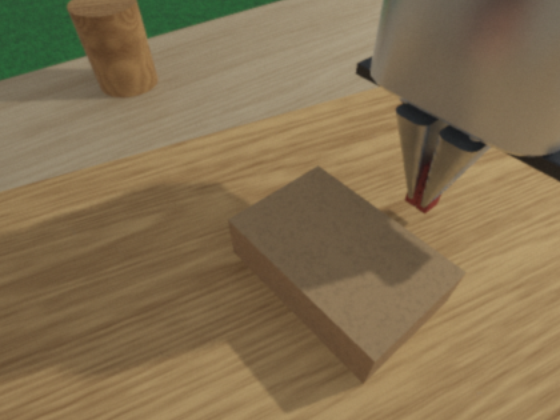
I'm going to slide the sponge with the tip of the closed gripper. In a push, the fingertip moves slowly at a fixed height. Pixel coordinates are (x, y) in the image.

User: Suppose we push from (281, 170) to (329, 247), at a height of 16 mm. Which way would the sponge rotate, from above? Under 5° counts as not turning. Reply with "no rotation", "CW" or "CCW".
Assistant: no rotation
